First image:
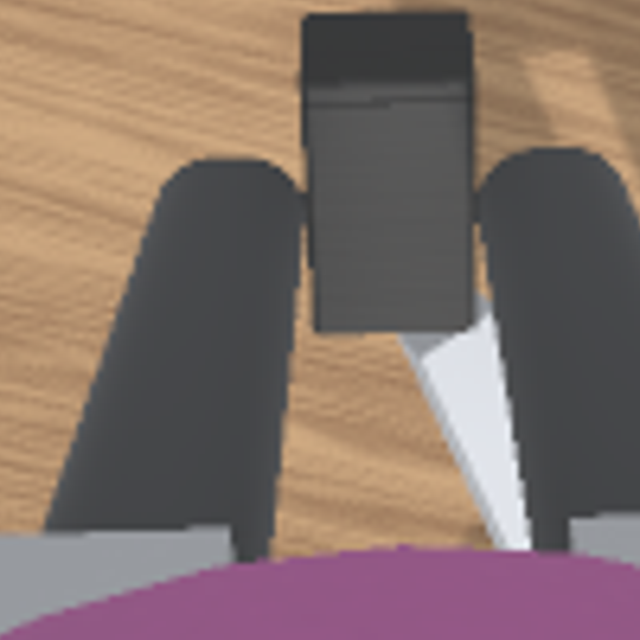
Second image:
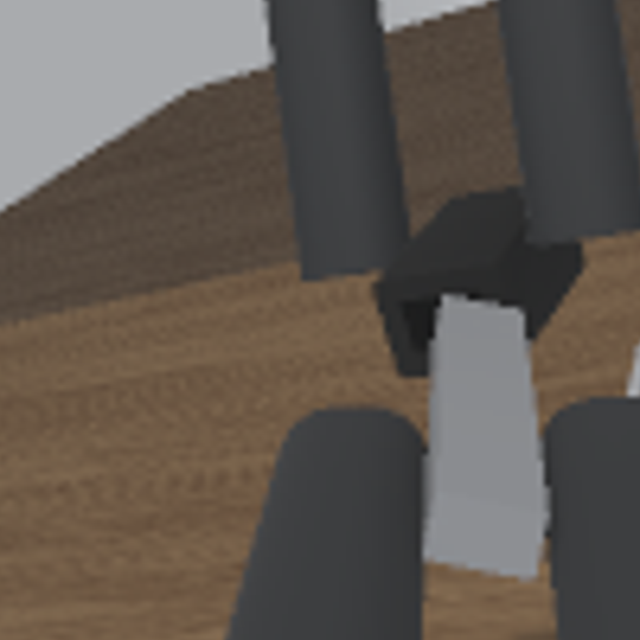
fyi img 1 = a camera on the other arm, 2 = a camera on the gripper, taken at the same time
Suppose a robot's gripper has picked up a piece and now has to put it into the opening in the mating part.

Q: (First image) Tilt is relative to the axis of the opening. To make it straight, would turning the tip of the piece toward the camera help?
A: Yes
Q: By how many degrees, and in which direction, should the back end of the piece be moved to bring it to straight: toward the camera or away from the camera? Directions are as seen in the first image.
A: 6°, away from the camera
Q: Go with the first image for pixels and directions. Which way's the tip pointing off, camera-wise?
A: Away from the camera.
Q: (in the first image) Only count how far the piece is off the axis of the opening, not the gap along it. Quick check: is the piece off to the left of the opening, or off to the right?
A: It's off to the right.
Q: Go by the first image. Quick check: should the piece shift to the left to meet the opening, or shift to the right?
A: It should shift to the left.
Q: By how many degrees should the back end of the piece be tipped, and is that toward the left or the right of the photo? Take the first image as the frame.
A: 20°, toward the left.
